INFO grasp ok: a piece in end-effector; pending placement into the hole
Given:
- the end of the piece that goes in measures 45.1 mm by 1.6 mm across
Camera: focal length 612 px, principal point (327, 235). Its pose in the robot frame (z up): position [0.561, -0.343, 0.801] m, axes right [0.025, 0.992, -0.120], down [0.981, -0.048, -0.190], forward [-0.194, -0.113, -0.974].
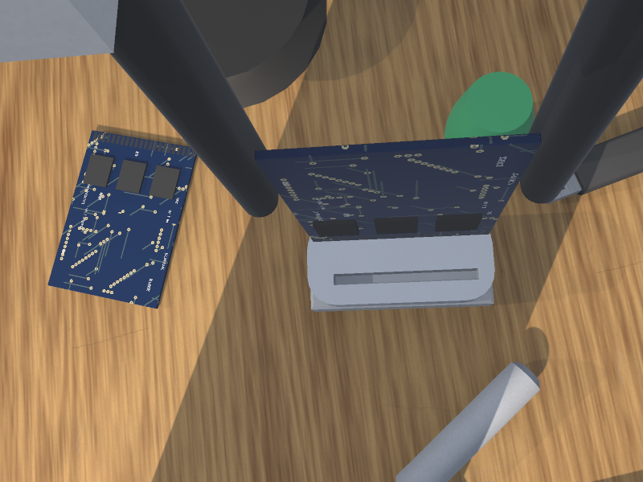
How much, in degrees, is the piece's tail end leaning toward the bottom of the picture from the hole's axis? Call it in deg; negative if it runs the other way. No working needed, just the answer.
-2
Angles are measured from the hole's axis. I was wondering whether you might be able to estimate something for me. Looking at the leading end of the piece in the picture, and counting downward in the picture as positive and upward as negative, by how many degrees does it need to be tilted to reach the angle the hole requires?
-2°
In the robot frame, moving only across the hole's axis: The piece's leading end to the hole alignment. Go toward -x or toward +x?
+x
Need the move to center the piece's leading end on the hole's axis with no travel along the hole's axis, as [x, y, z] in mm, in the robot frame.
[5.3, 1.4, 0.0]
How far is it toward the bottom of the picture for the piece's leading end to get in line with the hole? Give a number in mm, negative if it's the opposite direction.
+5.3
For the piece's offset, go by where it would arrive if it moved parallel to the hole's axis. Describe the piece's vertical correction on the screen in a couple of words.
Move it down
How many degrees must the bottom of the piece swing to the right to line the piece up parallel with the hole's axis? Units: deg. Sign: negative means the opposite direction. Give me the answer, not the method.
-1
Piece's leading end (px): (399, 235)
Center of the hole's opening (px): (405, 276)
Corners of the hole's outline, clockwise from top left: (333, 274), (478, 268), (478, 279), (333, 285)
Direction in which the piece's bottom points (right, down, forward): [0.13, 0.22, 0.97]
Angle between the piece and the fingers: 2°
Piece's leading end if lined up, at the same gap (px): (405, 255)
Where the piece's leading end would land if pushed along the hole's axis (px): (400, 260)
